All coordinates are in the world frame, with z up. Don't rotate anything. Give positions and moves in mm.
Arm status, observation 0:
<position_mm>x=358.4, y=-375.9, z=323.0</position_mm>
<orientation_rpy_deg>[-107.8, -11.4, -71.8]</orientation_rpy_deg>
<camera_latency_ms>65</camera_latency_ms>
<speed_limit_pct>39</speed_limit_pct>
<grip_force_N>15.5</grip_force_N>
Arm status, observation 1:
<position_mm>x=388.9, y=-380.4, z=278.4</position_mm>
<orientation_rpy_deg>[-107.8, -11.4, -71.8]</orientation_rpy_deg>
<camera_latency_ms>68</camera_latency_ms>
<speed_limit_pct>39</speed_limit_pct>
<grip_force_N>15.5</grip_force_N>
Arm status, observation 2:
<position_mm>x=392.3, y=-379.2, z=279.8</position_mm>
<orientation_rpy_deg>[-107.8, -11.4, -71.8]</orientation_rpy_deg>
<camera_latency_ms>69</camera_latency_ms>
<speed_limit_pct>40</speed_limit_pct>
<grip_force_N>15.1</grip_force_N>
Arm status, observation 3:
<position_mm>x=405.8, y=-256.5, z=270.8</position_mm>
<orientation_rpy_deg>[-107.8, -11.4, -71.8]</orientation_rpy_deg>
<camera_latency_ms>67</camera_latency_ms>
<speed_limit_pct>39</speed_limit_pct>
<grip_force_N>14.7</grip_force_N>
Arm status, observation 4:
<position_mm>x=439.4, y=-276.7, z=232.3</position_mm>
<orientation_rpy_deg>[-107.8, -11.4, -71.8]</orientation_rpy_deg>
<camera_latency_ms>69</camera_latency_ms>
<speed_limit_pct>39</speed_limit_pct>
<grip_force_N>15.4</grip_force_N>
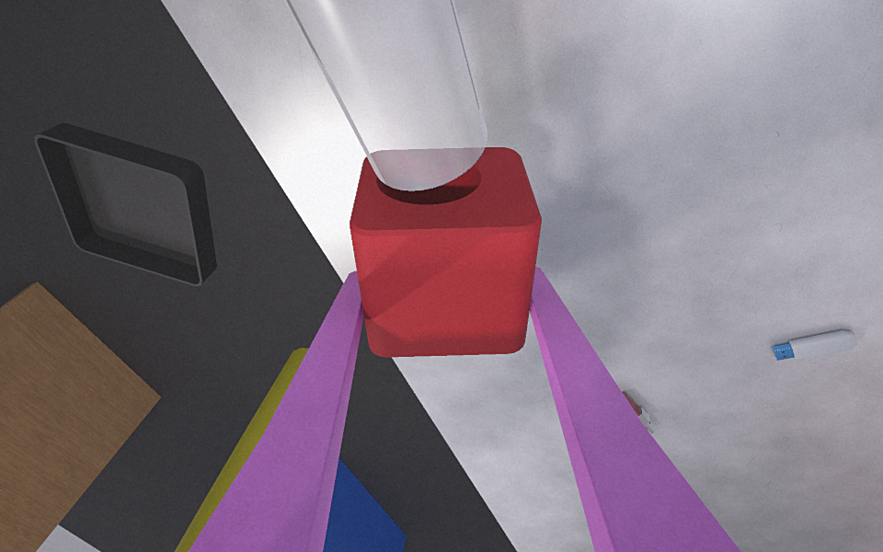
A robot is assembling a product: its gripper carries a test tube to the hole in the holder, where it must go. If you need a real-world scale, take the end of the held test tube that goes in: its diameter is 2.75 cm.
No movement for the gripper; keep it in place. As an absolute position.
x=439.4, y=-276.7, z=232.3

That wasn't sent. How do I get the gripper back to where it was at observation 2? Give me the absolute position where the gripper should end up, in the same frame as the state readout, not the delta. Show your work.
Now at x=439.4, y=-276.7, z=232.3
Move by x=-47.1, y=-102.5, z=47.5
x: 439.4 - 47.1 = 392.3
y: -276.7 - 102.5 = -379.2
z: 232.3 + 47.5 = 279.8
Answer: x=392.3, y=-379.2, z=279.8
